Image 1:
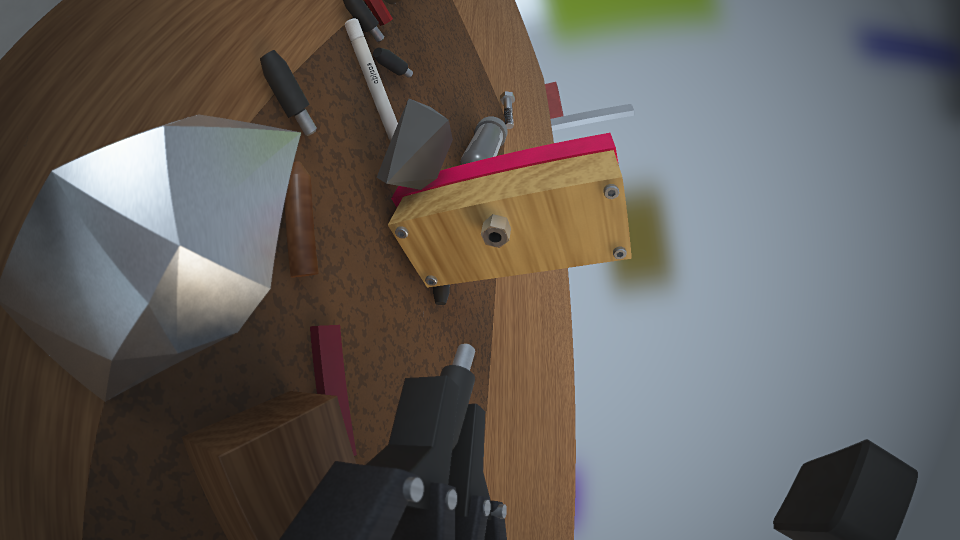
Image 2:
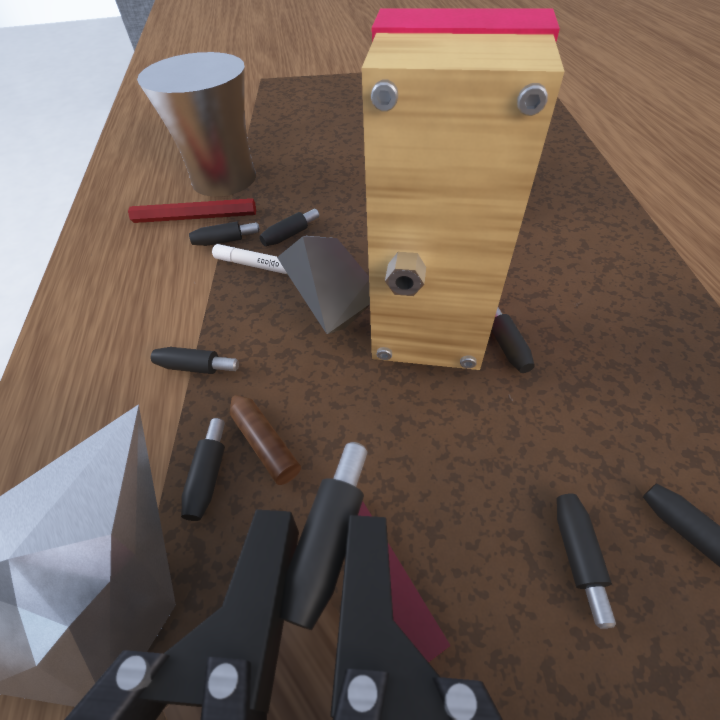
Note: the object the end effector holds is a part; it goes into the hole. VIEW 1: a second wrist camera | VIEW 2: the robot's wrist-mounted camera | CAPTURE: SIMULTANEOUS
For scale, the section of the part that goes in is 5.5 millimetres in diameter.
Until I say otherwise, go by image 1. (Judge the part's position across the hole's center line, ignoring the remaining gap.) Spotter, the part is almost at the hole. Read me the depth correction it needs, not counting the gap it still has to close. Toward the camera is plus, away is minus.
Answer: -4.9 mm
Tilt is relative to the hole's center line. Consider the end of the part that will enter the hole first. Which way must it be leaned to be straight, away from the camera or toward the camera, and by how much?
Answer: Toward the camera, 6.9°
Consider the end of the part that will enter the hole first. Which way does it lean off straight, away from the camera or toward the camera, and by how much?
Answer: Away from the camera, 6.9°
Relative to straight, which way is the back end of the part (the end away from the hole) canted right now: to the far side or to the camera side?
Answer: Camera side
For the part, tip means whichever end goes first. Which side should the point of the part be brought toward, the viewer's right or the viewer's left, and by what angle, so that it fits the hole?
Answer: The viewer's left, 4.4°
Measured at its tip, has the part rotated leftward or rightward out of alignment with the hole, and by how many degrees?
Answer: Rightward, 4.4°
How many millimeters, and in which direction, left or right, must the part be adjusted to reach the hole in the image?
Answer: 1.9 mm, right
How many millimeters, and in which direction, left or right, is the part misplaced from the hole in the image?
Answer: 1.9 mm, left
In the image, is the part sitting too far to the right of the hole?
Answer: No
